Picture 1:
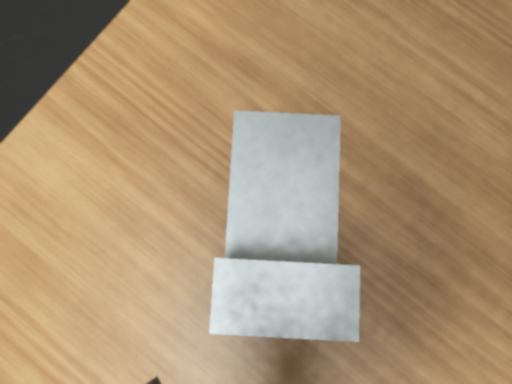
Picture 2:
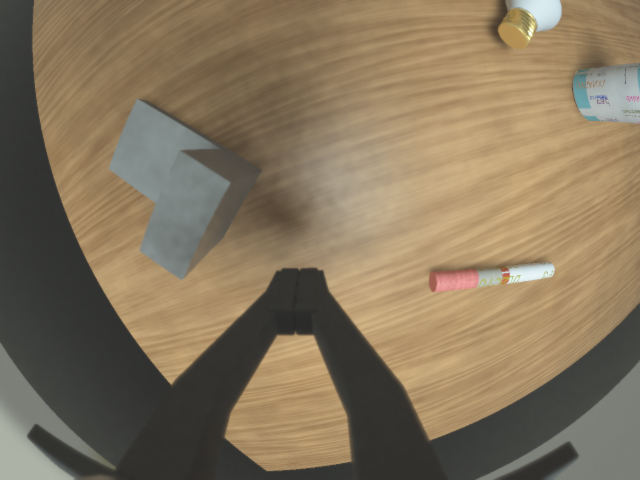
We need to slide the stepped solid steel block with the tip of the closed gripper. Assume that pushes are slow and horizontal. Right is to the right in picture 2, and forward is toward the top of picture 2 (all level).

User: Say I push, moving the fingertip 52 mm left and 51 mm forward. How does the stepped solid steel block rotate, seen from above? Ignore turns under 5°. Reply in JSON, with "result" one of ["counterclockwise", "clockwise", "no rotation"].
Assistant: {"result": "counterclockwise"}

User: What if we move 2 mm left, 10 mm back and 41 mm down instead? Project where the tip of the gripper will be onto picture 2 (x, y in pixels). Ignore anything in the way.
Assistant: (300, 264)

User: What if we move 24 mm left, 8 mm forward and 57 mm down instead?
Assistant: (270, 230)

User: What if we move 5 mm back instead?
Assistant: (300, 288)

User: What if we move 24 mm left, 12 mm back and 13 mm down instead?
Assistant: (261, 286)

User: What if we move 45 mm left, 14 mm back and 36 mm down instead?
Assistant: (237, 271)

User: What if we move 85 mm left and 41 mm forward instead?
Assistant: (142, 206)

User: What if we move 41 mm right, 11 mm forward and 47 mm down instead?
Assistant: (366, 230)

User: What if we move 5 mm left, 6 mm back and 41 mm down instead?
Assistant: (296, 258)
